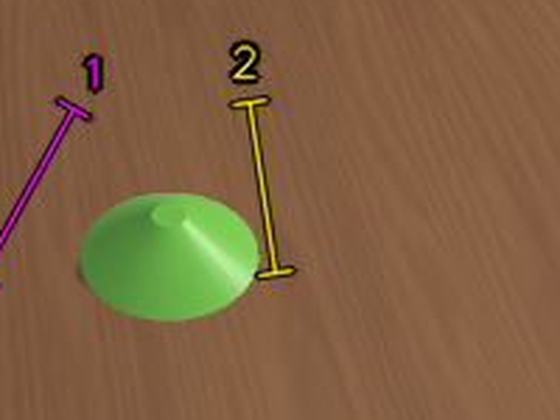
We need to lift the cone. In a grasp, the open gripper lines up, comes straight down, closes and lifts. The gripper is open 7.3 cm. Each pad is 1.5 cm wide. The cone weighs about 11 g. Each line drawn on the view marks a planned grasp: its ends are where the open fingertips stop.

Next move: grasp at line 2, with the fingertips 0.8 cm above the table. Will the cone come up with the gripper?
No.
